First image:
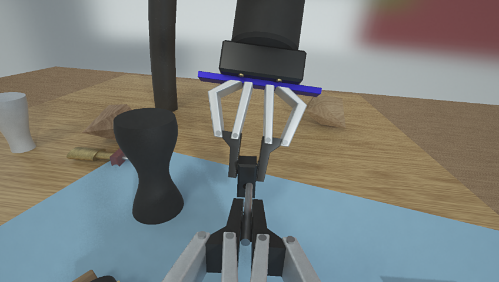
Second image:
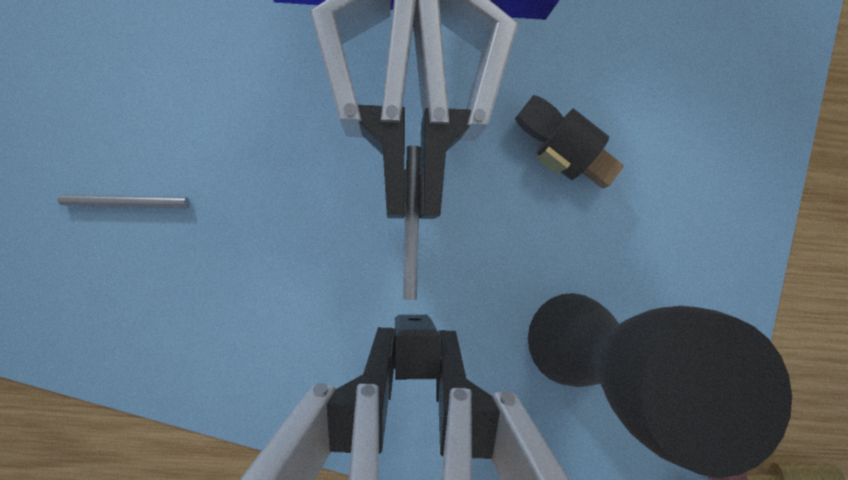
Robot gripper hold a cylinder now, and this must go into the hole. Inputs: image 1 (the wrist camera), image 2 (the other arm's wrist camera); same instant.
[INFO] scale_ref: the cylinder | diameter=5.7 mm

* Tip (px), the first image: [249, 185]
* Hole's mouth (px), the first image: [246, 186]
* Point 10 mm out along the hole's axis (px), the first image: [245, 193]
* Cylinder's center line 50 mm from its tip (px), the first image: [246, 229]
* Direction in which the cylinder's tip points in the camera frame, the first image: [0.04, -0.38, 0.92]
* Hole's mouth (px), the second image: [414, 319]
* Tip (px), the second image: [409, 299]
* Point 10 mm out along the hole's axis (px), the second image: [415, 295]
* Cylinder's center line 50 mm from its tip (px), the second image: [413, 173]
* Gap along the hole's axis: 9.5 mm
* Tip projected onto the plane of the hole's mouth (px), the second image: [409, 323]
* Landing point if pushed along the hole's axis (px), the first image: [249, 179]

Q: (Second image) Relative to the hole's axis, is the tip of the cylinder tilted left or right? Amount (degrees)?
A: Left, 1°

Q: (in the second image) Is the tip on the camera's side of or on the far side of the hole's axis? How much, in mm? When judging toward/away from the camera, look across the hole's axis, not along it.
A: Camera's side, 7.5 mm

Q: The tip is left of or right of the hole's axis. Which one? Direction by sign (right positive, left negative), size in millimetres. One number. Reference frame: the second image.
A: -2.1

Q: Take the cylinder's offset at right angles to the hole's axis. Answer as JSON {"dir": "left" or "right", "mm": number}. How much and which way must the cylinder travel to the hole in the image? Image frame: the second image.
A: {"dir": "right", "mm": 2.1}
